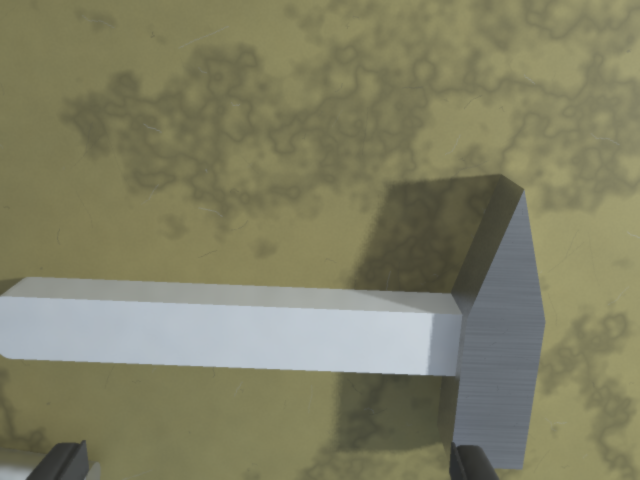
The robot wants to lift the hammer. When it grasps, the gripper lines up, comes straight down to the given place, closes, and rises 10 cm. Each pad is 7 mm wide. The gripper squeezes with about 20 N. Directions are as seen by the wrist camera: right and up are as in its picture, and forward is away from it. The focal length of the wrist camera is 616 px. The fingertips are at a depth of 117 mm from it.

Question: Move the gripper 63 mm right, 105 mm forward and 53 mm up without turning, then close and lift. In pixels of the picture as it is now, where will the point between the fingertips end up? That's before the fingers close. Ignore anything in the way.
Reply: [467, 206]

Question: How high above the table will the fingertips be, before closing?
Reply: 6 mm

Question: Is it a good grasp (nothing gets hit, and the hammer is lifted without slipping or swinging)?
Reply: No.
